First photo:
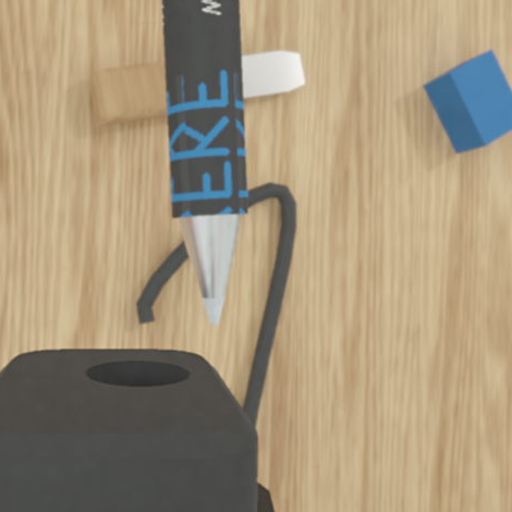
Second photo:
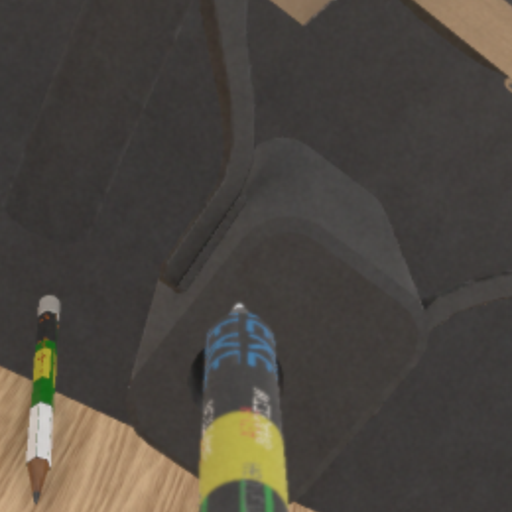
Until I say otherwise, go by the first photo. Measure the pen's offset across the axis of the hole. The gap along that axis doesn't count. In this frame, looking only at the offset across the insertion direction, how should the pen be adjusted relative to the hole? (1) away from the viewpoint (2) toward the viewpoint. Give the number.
1
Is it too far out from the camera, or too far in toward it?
Too far in toward the camera, 11.1 mm.
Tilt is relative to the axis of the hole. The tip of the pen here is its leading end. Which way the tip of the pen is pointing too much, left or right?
It points too much to the right.
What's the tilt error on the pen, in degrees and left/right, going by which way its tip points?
3° right
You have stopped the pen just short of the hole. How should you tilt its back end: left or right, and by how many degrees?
Right, 3°
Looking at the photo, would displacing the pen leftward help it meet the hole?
Yes
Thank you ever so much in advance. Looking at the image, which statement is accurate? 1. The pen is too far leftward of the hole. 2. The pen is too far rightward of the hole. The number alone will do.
2
